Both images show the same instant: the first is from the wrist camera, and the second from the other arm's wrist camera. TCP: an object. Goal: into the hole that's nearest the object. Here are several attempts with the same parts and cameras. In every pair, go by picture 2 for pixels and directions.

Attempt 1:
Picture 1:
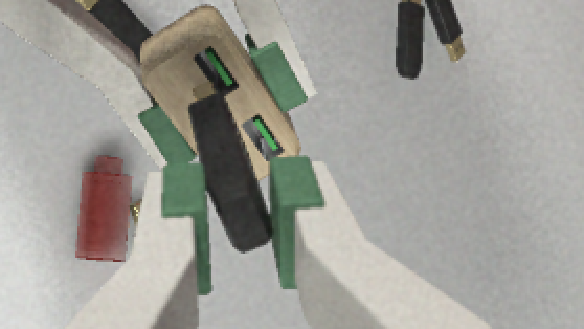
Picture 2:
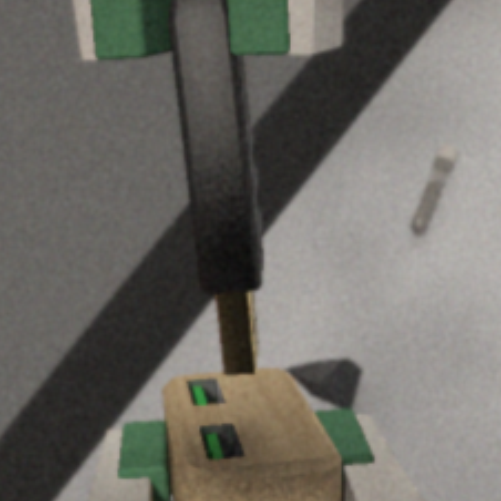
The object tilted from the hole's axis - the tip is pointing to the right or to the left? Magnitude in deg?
3° right
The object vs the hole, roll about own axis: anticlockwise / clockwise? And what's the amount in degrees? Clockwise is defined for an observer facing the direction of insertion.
11° clockwise
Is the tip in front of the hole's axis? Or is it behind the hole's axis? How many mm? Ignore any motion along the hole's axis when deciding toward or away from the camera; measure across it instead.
2.1 mm behind
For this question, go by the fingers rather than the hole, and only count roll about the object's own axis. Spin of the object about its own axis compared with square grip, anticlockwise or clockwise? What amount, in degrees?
19° anticlockwise
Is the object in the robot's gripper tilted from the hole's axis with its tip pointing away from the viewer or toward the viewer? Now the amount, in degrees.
4° away
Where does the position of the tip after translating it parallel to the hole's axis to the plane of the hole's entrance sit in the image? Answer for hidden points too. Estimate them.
[245, 434]

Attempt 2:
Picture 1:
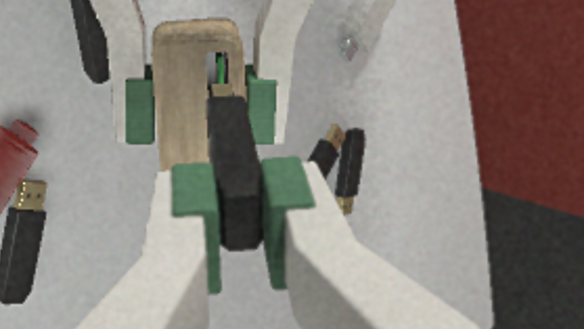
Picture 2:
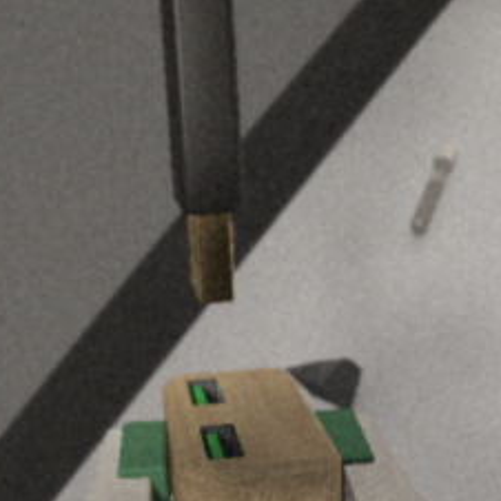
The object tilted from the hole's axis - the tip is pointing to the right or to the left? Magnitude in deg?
0°
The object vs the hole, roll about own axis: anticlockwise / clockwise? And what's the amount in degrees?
0°
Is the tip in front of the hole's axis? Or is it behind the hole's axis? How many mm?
0.0 mm
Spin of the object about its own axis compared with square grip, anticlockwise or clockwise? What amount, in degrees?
0°
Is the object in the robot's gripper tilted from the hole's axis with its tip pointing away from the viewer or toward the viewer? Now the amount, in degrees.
0°
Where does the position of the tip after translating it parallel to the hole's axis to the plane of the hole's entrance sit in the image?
[221, 440]

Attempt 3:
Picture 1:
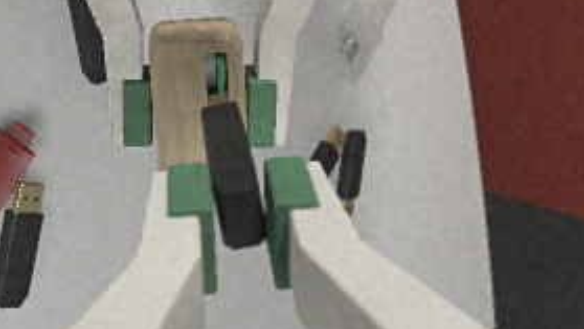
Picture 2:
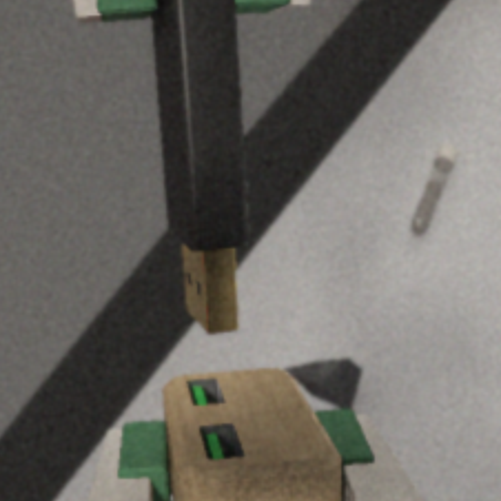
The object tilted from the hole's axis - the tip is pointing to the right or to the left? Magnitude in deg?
0°
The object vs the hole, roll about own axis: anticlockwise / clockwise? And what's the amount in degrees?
8° anticlockwise
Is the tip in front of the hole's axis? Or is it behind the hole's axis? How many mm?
3.9 mm behind
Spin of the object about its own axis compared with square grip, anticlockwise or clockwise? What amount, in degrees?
8° anticlockwise
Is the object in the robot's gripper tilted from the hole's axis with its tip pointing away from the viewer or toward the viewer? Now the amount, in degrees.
3° away
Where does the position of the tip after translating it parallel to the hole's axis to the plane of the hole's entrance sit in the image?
[218, 430]
